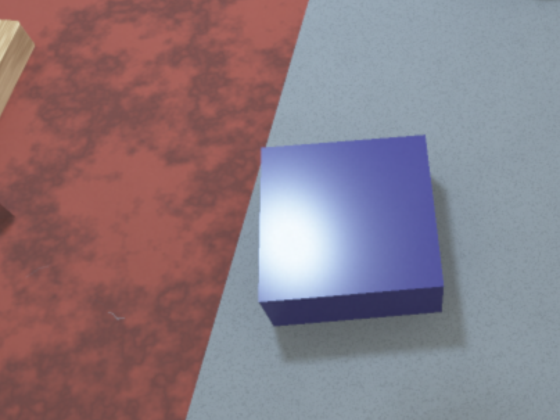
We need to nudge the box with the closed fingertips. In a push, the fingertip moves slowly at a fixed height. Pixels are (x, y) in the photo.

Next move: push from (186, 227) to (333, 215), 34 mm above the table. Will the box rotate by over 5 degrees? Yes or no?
No
